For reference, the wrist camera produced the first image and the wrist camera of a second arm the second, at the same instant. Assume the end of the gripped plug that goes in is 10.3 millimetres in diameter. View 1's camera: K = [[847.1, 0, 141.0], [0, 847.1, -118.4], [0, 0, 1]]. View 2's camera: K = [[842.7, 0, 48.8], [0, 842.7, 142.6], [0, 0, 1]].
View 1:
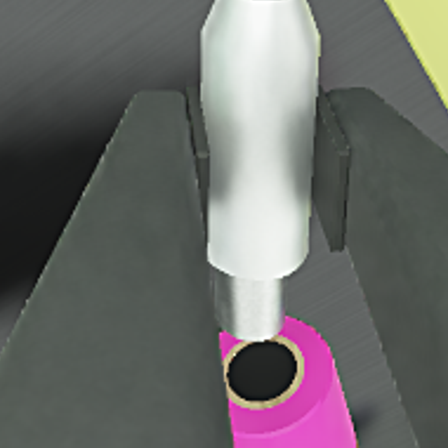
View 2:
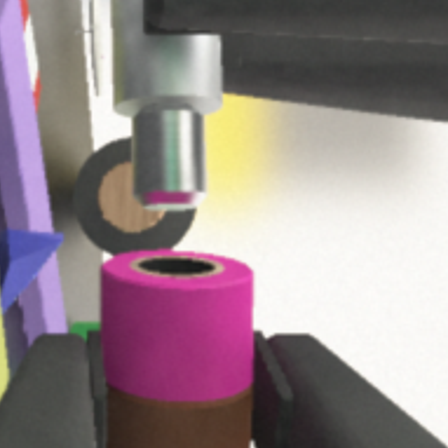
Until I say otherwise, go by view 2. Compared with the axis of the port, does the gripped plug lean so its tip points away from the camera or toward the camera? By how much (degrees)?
Toward, 16°
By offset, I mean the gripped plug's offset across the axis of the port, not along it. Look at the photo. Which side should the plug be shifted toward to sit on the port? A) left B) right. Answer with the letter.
B
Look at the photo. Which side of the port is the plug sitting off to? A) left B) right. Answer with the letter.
A
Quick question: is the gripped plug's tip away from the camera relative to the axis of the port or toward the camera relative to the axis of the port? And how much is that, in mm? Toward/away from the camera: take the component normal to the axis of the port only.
Away, 0.3 mm
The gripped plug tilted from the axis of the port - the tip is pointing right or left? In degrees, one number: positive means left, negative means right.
-3
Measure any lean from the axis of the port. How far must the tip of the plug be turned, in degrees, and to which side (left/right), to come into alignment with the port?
3 degrees, left
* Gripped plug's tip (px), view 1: [249, 321]
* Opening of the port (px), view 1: [261, 370]
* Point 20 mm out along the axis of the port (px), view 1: [226, 262]
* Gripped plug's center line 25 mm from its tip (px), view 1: [255, 173]
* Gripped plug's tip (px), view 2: [170, 207]
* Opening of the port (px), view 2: [176, 266]
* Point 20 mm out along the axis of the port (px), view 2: [178, 121]
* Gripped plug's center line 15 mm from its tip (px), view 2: [166, 101]
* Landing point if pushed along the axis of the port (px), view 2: [169, 265]
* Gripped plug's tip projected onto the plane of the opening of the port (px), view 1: [263, 364]
